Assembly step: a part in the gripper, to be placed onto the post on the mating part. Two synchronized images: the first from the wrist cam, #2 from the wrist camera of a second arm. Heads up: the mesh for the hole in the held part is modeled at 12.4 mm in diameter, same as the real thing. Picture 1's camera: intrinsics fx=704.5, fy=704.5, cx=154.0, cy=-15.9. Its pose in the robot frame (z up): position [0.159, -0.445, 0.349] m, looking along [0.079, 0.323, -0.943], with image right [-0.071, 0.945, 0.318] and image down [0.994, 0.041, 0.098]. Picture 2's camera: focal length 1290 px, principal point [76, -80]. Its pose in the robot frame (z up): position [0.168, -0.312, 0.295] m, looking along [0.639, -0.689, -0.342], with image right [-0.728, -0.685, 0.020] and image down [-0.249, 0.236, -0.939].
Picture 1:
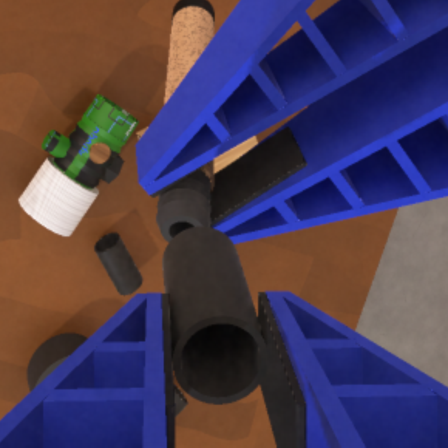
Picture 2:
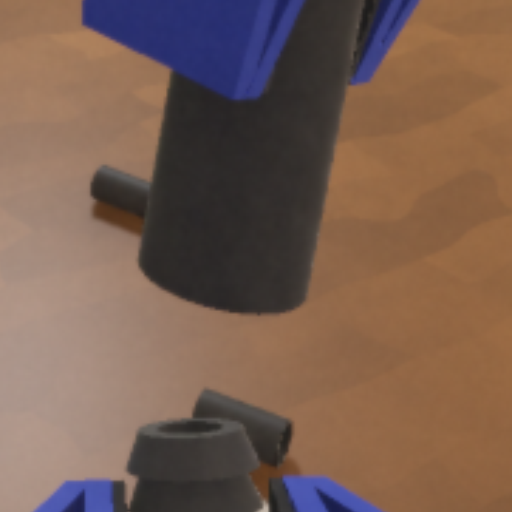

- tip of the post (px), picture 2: [189, 427]

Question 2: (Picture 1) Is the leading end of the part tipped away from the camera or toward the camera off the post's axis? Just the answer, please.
away

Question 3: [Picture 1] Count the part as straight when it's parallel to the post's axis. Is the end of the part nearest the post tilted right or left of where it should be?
left

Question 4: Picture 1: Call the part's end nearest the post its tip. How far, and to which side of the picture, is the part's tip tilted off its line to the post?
7° to the left

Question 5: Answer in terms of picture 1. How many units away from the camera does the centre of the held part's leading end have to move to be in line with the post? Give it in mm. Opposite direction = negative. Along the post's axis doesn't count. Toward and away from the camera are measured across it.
7

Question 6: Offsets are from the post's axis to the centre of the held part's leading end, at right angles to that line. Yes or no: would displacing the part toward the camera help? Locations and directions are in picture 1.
No
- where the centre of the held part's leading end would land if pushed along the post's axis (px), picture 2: [233, 440]
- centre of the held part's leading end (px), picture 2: [221, 278]
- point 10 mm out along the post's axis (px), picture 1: [180, 270]
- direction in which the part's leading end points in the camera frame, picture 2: [-0.16, 0.98, 0.11]
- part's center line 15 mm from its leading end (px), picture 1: [209, 307]
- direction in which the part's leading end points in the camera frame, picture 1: [-0.04, -0.14, 0.99]
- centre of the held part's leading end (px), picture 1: [200, 261]

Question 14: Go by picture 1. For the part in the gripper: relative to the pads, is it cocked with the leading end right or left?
left
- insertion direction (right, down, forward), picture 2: [0.05, 0.98, -0.20]
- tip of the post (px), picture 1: [182, 231]
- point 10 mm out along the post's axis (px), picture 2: [182, 311]
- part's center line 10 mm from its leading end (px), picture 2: [241, 167]
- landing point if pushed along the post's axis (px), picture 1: [201, 210]

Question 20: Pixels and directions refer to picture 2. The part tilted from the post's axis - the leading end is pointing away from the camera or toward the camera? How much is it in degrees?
17° away

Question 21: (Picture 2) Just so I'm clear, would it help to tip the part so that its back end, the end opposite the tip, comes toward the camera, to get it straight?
No
